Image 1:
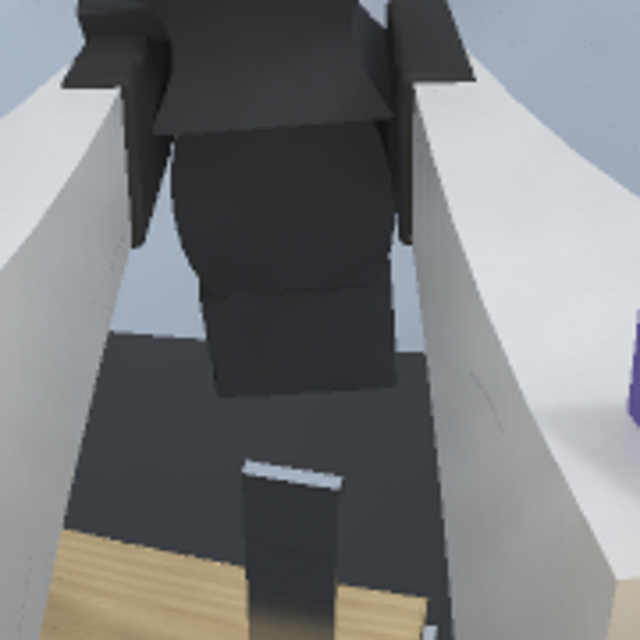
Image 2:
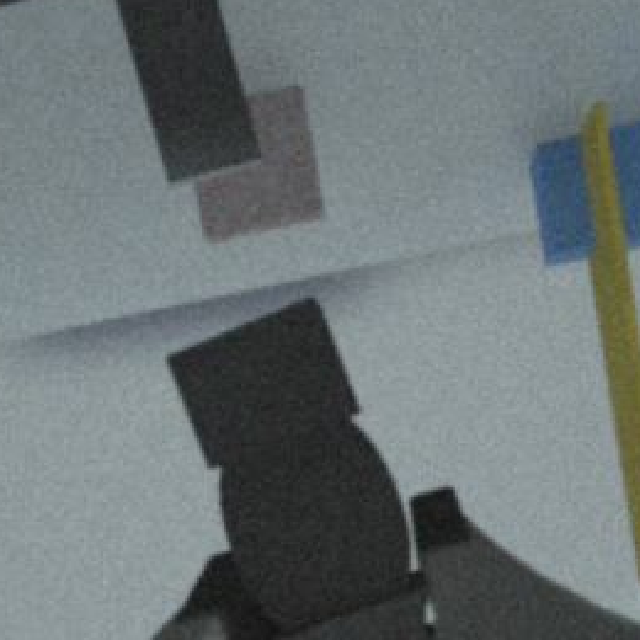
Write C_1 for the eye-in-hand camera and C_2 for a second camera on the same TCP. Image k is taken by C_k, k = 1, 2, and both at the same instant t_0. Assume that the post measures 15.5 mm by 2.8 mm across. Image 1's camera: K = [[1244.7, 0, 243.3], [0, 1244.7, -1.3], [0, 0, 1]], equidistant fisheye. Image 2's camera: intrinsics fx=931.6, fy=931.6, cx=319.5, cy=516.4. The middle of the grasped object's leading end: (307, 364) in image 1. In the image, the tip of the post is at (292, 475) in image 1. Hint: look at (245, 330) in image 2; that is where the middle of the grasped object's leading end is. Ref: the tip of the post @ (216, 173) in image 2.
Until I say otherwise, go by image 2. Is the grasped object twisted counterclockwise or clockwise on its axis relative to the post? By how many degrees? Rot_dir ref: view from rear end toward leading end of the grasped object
12.6° counterclockwise
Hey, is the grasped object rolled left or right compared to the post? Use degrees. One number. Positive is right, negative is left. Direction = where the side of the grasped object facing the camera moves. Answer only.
-12.6
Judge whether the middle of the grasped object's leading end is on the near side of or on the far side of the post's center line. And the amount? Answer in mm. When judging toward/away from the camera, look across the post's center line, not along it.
1 mm to the near side
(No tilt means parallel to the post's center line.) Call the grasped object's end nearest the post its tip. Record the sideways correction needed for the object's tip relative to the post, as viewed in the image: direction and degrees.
Right, 5.0°
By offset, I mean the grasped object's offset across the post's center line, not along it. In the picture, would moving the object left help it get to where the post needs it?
No
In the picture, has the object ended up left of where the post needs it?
Yes
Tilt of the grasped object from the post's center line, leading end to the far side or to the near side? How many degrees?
1.7° to the far side
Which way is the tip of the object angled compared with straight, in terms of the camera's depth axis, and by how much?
Away from the camera, 1.7°
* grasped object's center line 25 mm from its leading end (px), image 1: (290, 225)
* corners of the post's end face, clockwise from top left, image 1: (246, 460), (342, 476), (339, 489), (241, 472)
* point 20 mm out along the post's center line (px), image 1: (291, 383)
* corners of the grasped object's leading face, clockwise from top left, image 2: (163, 356), (312, 294), (322, 306), (183, 362)
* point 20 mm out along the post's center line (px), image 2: (251, 295)
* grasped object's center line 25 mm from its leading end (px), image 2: (300, 475)
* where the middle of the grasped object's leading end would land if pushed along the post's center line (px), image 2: (200, 175)
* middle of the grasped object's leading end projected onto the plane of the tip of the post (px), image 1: (306, 483)
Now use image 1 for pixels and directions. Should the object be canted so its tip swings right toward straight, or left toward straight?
Left
